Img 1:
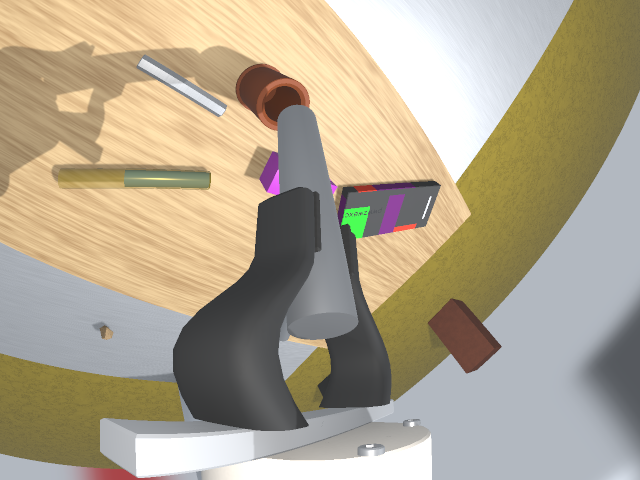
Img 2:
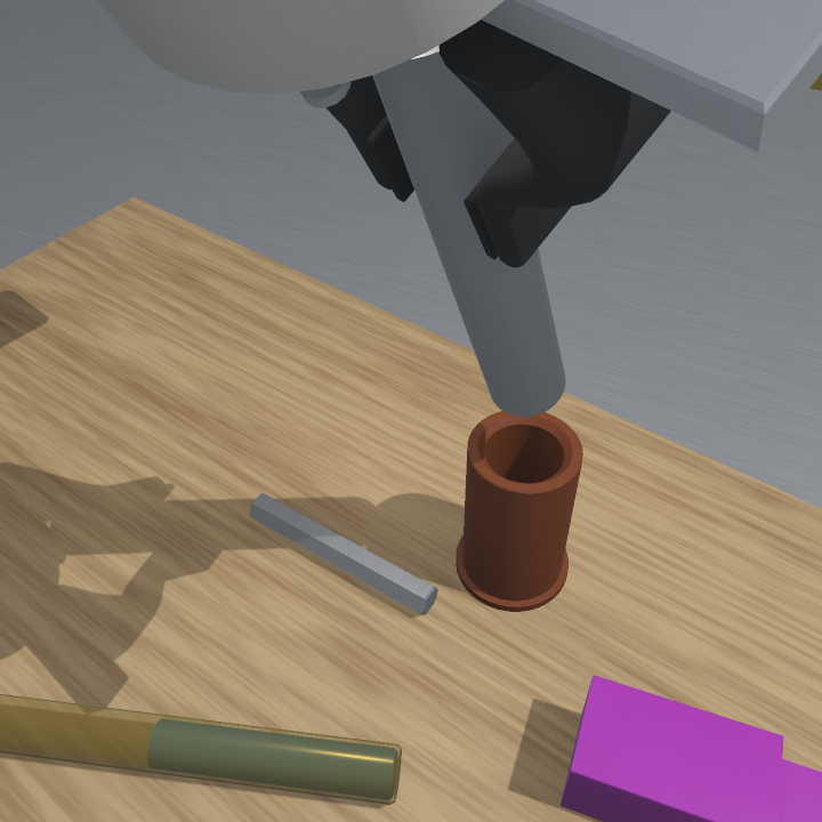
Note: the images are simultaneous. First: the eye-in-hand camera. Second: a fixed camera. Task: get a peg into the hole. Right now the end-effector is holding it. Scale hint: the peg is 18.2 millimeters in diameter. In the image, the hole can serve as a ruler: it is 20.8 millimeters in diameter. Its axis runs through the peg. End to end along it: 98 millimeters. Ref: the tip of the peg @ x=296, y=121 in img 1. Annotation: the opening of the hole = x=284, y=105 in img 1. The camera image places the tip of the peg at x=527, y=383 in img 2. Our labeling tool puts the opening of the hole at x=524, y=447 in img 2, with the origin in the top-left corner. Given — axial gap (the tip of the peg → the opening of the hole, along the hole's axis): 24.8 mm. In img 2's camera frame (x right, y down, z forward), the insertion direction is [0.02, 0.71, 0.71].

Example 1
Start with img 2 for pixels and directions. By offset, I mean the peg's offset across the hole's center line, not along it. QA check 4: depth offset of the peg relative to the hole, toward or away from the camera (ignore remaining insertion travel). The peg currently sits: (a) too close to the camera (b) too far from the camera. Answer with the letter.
a
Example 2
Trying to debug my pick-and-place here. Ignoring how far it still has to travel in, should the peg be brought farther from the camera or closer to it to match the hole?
Farther
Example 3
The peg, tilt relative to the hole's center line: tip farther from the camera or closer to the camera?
farther
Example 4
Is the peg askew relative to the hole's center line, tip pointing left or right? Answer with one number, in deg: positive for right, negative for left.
+12
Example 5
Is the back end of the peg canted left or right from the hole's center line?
left
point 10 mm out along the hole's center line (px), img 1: x=290, y=109
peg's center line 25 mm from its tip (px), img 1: x=300, y=152
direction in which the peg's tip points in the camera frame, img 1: [-0.11, -0.78, 0.62]
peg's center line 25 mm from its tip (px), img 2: x=509, y=322
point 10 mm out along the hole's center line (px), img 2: x=528, y=421
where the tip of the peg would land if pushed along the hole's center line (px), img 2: x=519, y=453
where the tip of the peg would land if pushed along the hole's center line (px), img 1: x=280, y=108
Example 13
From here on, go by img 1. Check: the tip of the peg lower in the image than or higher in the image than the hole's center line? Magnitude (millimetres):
1.6 mm lower
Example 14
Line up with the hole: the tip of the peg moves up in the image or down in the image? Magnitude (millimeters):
1.6 mm up
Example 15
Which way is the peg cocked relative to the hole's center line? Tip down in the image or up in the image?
up
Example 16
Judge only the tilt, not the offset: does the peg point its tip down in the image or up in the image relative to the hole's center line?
up
